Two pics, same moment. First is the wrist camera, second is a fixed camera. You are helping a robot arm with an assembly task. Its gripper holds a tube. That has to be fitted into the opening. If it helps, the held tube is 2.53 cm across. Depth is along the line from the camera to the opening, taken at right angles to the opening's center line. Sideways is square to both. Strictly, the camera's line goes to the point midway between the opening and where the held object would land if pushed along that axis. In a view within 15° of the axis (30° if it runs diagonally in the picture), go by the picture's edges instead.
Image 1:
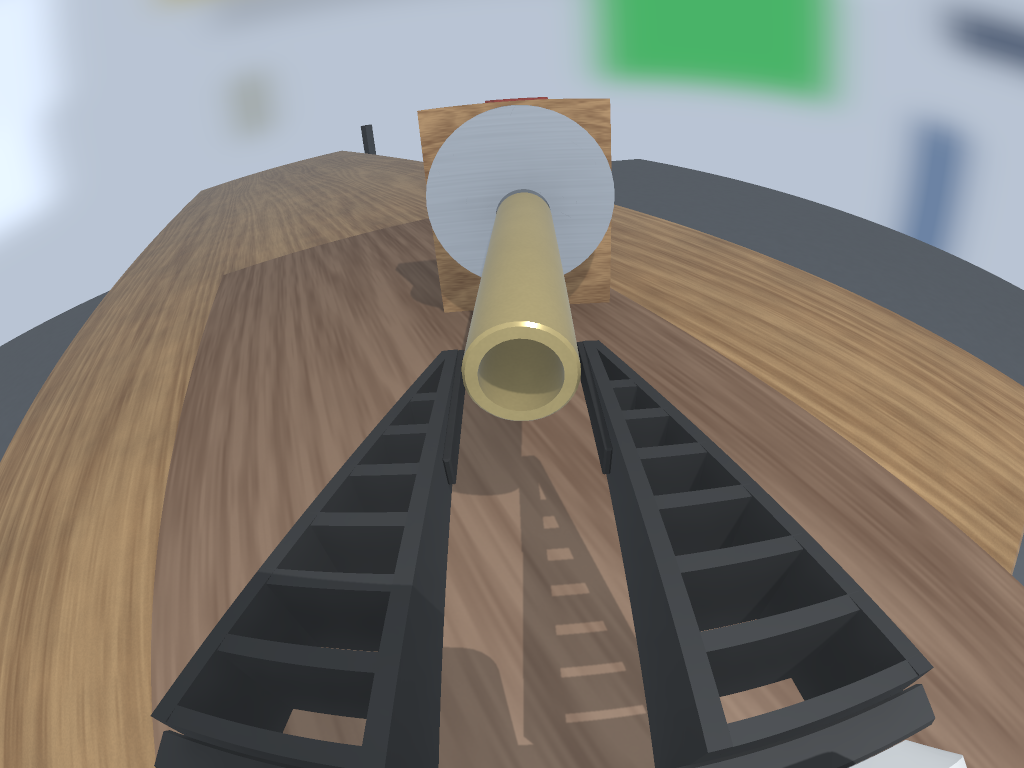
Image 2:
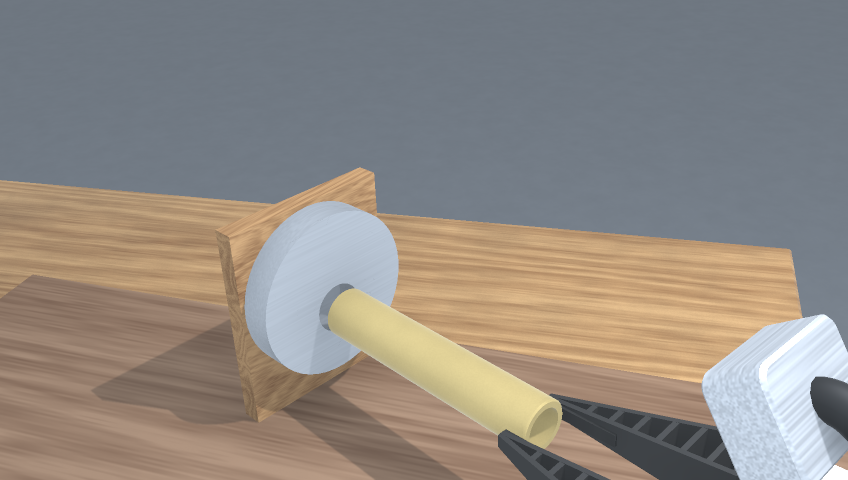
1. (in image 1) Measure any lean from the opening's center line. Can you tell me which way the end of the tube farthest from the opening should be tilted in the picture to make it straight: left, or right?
Right
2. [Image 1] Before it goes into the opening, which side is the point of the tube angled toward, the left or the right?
It's angled toward the right.
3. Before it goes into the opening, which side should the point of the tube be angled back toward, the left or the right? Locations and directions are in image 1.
It should be angled back toward the left.
